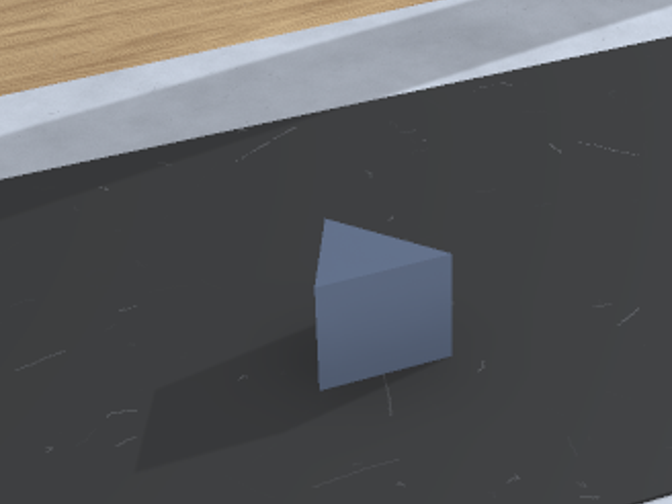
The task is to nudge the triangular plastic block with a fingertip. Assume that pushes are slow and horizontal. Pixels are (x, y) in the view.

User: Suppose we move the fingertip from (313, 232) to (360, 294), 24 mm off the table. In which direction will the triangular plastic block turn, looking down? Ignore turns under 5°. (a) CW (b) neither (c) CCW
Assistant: c
